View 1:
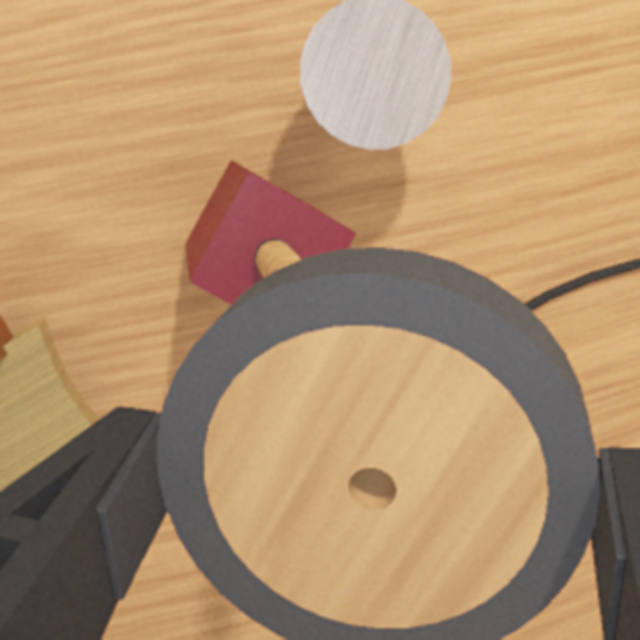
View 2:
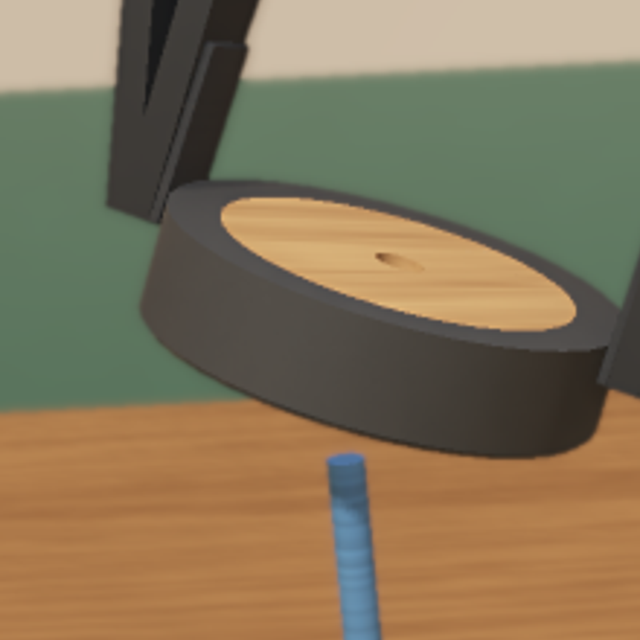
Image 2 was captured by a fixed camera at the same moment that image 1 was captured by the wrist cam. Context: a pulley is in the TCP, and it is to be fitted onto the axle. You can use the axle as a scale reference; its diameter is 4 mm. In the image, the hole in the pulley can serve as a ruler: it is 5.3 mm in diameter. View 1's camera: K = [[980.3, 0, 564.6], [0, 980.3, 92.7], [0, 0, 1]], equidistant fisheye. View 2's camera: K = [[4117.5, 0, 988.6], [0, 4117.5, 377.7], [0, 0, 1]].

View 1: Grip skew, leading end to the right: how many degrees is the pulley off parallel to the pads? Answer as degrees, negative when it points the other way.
0
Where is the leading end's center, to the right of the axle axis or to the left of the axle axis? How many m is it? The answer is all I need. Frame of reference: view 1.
0.0027 m left
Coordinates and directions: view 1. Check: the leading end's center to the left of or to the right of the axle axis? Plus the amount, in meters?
0.0027 m left
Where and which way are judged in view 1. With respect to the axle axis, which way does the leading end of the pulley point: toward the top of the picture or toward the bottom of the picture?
Up
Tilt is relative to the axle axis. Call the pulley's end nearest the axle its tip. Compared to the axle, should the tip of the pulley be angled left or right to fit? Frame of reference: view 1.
Left.
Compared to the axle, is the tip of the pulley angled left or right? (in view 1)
Right.
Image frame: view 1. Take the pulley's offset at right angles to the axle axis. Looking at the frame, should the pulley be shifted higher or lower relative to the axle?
Higher
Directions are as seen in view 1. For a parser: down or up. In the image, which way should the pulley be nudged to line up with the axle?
up
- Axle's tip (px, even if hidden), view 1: (389, 404)
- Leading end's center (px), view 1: (384, 442)
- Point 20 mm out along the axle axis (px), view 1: (430, 453)
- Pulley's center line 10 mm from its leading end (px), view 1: (374, 480)
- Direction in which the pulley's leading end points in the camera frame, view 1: [-0.06, -0.08, 0.99]
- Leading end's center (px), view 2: (368, 370)
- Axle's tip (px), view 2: (345, 459)
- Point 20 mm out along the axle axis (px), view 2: (327, 274)
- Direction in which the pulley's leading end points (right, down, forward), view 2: [-0.30, 0.92, 0.23]
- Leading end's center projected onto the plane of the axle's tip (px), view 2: (376, 453)
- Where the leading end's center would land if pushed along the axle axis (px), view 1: (369, 420)
